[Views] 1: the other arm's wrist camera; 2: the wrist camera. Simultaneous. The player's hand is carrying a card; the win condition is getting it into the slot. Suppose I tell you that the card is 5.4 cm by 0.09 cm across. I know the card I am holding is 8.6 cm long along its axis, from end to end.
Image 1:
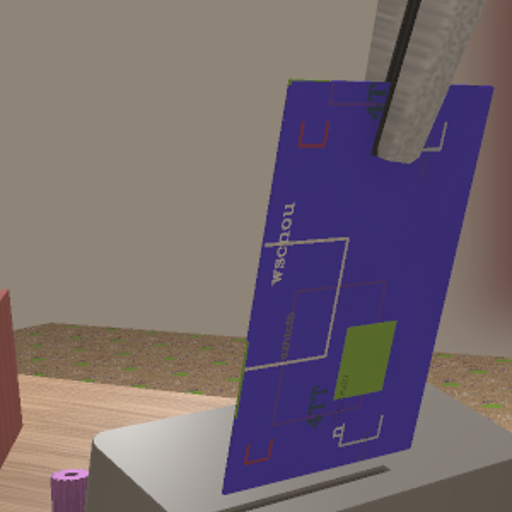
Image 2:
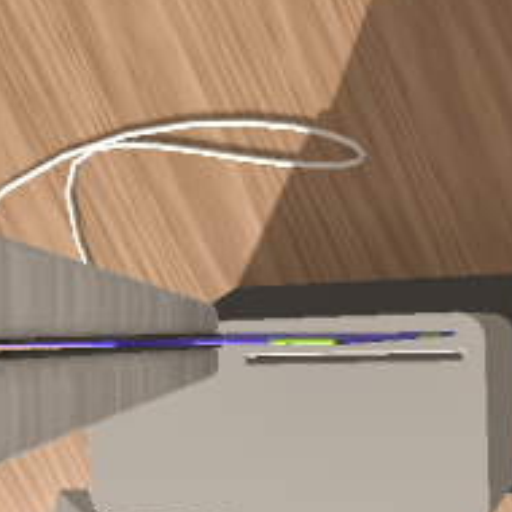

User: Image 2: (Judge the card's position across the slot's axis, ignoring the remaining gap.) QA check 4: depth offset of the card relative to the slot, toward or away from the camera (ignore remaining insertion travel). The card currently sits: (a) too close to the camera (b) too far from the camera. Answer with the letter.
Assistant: a
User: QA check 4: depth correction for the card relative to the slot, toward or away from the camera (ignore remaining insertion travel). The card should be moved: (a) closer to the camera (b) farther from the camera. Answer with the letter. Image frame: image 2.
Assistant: b
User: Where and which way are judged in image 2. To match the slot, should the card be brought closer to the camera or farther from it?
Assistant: Farther
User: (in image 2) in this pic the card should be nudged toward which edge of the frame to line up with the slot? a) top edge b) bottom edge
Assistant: b
